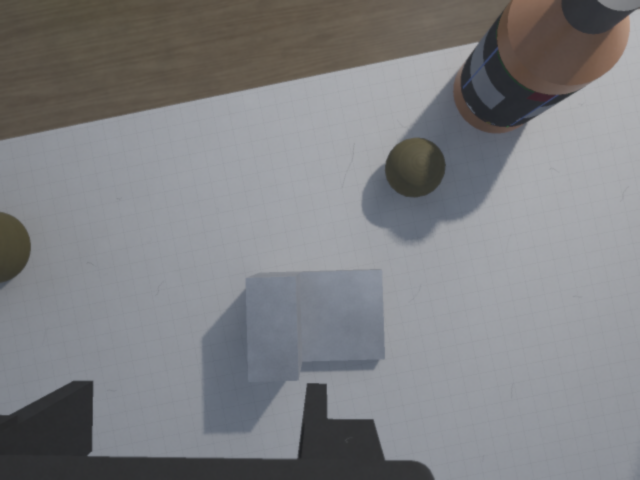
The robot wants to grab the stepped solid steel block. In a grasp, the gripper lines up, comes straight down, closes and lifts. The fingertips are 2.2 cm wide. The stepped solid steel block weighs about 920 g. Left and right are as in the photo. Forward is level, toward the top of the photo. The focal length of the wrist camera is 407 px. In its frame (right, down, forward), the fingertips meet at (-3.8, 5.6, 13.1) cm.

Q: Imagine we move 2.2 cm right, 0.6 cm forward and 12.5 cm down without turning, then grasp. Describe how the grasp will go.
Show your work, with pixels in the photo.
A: Open fingertips: (241, 323) and (349, 324)
Their height above the table: 2.4 cm
Way in: clear.
The fingers overlap it by 2.6 cm from their tips.
Width at the pads: 2.8 cm
Once gripped, the pads press on it head-on.
Weight: about 920 g
Center of mass: (297, 319), 1.3 cm horizontally from the middle of where it's gripped
The pads can hold that.
Answer: It's held firmly, and lifts cleanly.

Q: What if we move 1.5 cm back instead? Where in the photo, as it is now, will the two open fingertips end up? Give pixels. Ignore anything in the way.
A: (94, 461) and (306, 464)

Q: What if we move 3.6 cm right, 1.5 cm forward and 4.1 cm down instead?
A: (234, 339) and (395, 341)
